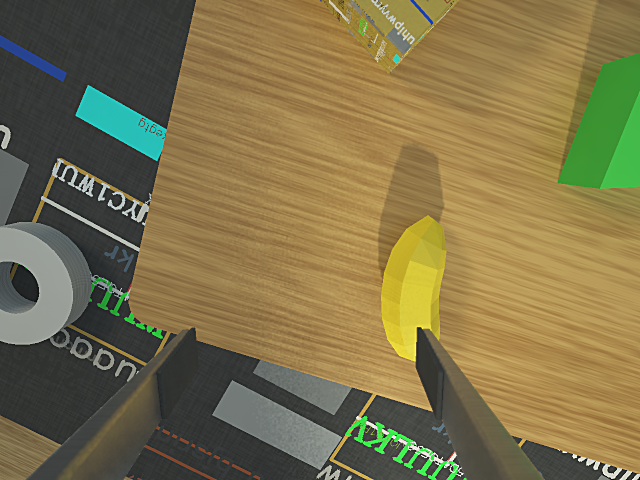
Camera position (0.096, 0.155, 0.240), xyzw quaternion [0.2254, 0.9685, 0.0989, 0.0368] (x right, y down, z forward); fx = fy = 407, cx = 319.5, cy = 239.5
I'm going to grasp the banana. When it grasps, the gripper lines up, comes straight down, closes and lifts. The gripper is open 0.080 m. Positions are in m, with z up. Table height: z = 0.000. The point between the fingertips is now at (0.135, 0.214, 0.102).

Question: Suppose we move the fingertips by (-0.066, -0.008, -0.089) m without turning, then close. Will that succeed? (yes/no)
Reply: no

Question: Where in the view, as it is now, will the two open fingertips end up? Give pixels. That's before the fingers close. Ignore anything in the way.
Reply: (342, 213) and (487, 212)

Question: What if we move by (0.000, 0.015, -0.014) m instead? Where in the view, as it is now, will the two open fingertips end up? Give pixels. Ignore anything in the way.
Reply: (227, 362) and (424, 362)

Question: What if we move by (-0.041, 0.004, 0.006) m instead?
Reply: (299, 317) and (535, 315)

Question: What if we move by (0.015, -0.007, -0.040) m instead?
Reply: (190, 308) and (362, 307)

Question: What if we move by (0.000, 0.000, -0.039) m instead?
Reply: (224, 308) and (398, 307)
